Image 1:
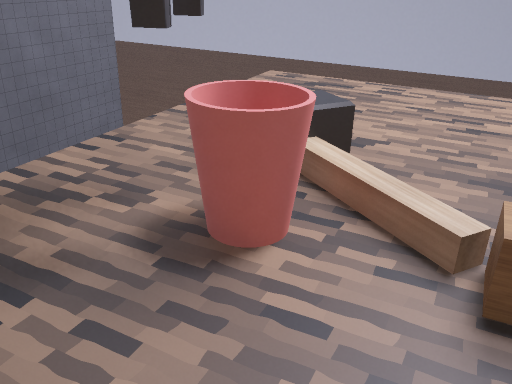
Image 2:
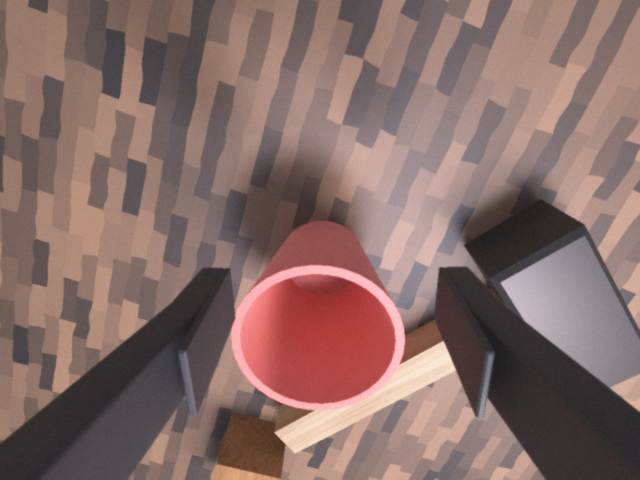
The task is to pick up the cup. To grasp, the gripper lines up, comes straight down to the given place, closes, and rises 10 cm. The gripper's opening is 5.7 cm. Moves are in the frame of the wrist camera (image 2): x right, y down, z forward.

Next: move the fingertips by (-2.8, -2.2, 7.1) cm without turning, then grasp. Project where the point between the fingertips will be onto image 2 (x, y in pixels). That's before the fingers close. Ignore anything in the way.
(266, 225)

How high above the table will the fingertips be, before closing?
4.2 cm

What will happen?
A finger hits the cup on the way in.

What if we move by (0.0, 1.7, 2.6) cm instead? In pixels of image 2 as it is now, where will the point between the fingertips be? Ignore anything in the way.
(331, 331)

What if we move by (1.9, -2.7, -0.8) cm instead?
(408, 194)
